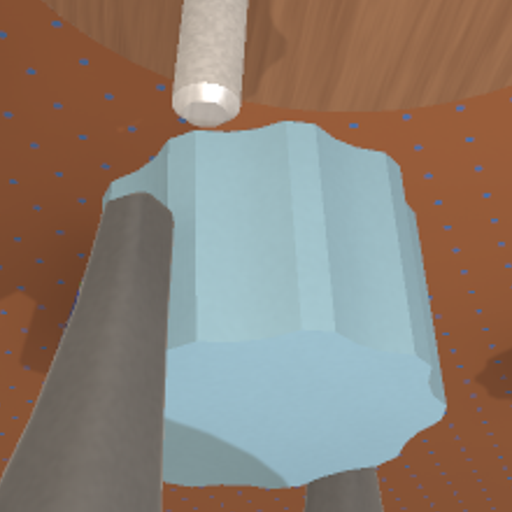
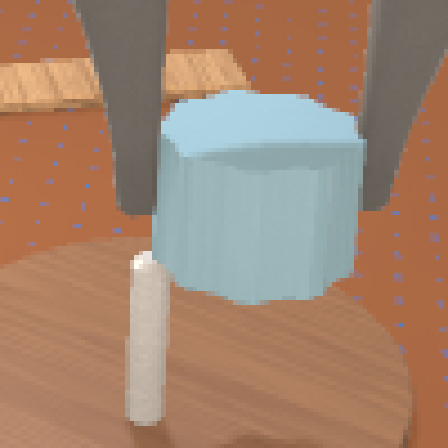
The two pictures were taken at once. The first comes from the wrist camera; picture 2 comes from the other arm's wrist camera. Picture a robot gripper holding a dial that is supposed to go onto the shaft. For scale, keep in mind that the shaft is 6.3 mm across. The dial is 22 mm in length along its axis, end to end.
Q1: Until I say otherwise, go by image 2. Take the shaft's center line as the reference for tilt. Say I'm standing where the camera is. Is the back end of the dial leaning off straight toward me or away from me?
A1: Away
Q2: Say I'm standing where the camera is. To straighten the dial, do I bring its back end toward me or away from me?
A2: Toward
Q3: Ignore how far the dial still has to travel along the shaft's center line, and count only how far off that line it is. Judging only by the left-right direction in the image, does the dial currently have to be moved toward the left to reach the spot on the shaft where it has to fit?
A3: Yes
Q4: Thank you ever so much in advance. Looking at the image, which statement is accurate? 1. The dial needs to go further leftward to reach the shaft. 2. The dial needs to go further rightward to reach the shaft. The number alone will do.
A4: 1
